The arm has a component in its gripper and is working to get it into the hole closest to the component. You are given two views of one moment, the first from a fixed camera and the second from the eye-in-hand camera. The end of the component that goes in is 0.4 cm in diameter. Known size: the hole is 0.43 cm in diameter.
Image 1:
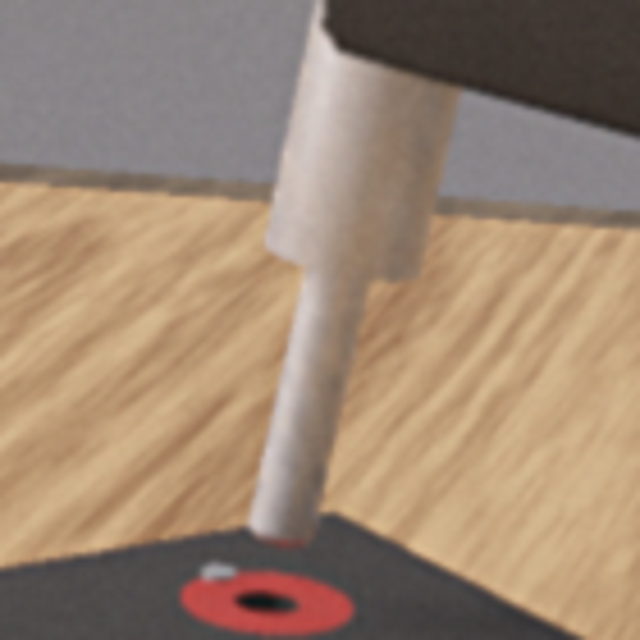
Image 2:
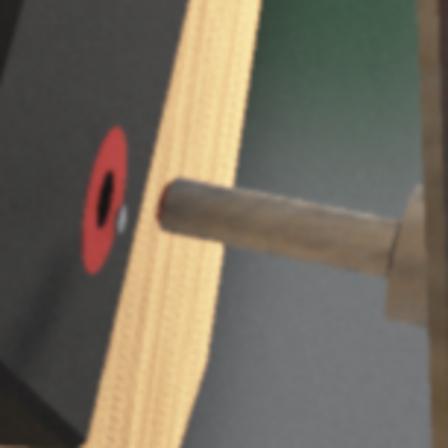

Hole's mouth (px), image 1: (267,603)
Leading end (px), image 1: (280,539)
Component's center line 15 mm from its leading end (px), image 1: (332,305)
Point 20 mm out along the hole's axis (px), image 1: (300,291)
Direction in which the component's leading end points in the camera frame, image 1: [-0.24, 0.95, 0.18]
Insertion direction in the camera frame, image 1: [-0.14, 0.96, 0.25]
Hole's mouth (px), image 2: (104,199)
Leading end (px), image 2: (163,202)
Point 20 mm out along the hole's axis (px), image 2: (378,224)
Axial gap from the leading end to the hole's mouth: 4.4 mm
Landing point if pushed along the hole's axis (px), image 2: (103,197)
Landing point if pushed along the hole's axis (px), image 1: (272,606)

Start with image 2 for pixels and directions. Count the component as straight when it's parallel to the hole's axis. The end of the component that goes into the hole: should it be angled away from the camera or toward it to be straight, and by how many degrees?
Toward the camera, 3°

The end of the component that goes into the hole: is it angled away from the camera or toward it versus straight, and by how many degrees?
Away from the camera, 3°

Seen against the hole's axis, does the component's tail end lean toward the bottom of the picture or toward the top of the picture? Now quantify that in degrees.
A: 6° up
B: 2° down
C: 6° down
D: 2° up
C

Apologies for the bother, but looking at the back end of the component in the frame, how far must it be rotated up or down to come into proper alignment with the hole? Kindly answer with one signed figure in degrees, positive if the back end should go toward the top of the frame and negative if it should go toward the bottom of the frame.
+6°

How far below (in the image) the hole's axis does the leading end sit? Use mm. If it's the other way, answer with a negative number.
-0.2

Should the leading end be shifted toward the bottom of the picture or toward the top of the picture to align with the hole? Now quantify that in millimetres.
0.2 mm down

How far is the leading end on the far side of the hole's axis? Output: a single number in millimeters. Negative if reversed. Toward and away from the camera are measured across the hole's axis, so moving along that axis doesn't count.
-0.6
